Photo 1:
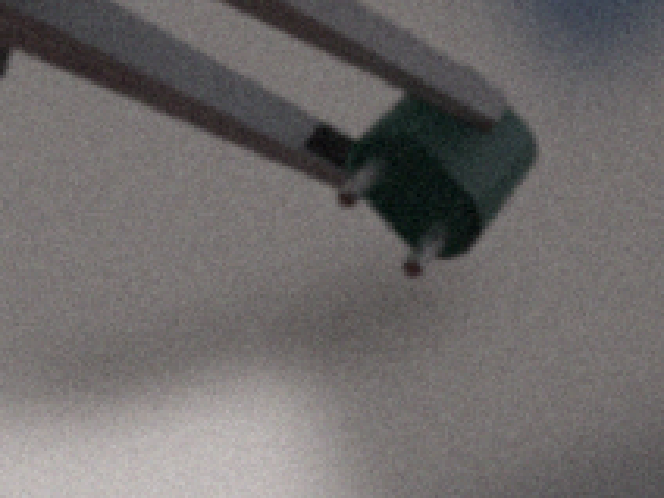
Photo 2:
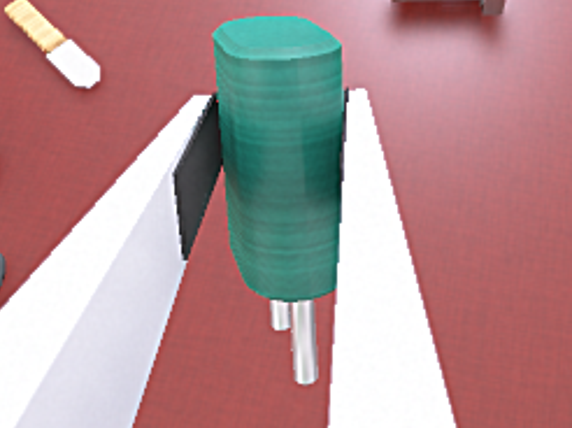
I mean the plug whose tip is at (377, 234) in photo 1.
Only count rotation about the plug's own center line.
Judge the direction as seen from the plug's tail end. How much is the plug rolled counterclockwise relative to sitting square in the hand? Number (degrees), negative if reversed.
18.4
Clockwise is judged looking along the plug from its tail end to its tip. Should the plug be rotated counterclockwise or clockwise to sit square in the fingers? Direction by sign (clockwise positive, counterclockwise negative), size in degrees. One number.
18.4
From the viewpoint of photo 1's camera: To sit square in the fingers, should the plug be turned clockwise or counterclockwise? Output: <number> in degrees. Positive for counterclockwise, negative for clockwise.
18.4
